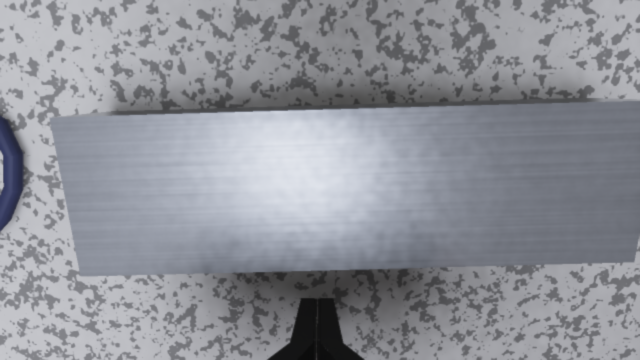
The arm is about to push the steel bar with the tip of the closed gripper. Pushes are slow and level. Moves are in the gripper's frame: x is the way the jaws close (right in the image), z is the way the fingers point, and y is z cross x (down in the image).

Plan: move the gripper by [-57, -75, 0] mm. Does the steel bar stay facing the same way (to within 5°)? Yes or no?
No

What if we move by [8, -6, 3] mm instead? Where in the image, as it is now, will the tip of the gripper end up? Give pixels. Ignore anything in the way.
[339, 304]
